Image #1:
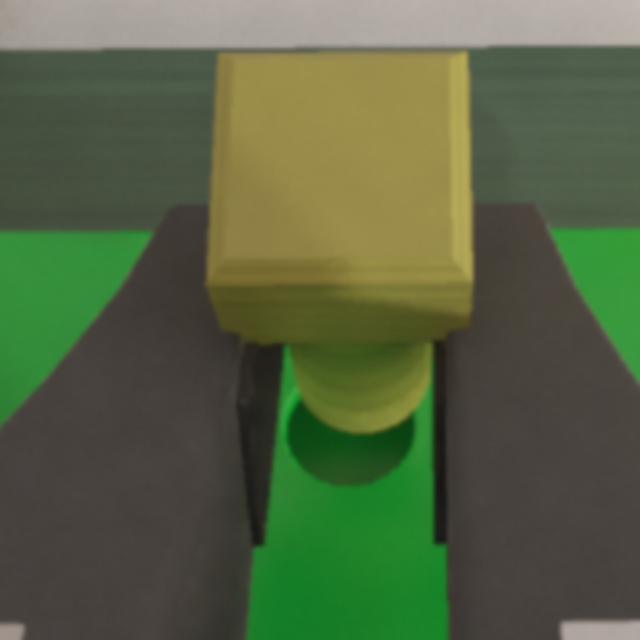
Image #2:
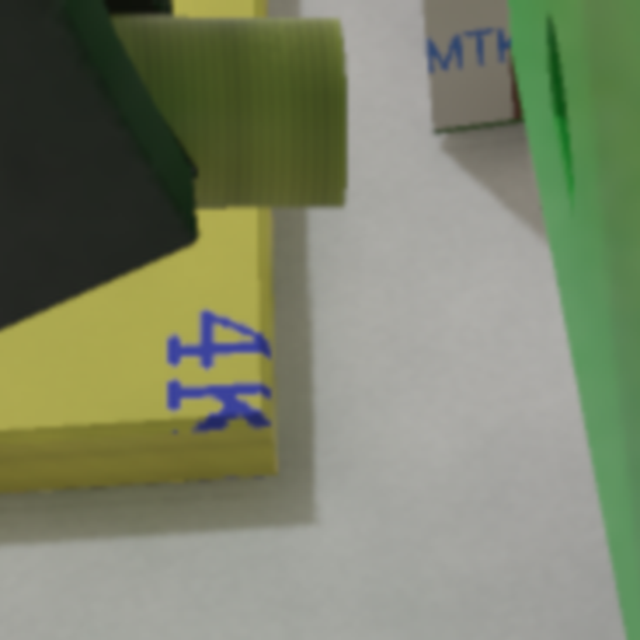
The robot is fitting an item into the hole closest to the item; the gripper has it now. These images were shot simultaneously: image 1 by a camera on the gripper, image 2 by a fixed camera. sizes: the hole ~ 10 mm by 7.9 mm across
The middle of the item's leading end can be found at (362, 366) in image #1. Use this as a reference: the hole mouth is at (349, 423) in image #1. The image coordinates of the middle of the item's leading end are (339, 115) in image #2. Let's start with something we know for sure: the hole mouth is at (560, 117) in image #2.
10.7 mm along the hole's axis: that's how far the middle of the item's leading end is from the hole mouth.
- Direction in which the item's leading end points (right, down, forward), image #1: [0.00, 0.40, 0.92]
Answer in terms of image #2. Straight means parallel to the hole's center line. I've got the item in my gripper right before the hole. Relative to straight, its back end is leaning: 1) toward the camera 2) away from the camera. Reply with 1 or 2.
1
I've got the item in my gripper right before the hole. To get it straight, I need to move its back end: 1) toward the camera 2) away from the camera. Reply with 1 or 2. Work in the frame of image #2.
2
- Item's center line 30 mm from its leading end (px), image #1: (343, 181)
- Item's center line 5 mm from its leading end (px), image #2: (237, 115)
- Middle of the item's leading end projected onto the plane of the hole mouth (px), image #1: (368, 428)
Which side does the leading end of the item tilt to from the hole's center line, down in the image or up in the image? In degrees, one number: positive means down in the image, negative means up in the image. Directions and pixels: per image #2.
6
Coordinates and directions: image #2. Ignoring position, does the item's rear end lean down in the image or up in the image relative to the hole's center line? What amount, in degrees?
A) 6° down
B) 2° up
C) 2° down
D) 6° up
D
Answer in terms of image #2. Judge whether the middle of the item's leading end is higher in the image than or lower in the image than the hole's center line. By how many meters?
Higher, 0.001 m
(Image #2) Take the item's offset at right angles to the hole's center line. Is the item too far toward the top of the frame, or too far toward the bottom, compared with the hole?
Too far toward the top
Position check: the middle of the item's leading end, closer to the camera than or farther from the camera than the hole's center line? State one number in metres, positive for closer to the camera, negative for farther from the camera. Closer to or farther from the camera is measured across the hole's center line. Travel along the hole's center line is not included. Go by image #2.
-0.001
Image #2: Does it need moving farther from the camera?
No.
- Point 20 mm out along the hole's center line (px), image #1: (334, 299)
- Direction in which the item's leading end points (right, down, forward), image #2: [0.98, -0.03, 0.21]
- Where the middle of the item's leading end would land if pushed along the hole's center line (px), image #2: (556, 93)
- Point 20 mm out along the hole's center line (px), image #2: (153, 158)
